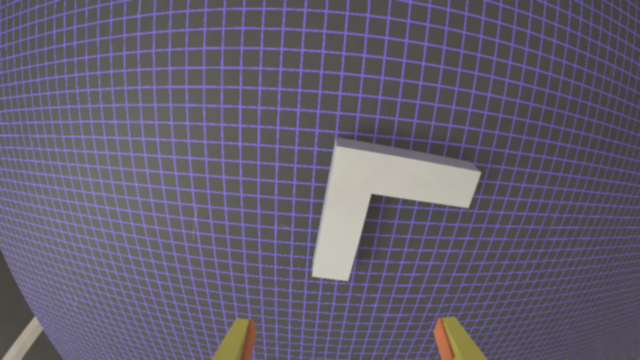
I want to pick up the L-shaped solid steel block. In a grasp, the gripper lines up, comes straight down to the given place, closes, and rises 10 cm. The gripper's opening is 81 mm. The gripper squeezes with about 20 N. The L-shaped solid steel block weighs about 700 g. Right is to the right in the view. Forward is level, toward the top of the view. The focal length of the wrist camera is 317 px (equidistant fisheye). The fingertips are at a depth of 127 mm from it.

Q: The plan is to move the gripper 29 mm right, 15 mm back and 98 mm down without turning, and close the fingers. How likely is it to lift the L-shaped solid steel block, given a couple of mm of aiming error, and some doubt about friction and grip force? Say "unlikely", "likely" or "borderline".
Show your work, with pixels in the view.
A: Open fingertips: [322, 235] and [432, 234]
Their height above the table: 11 mm
Way in: a finger hits the L-shaped solid steel block at [320, 236].
Answer: unlikely
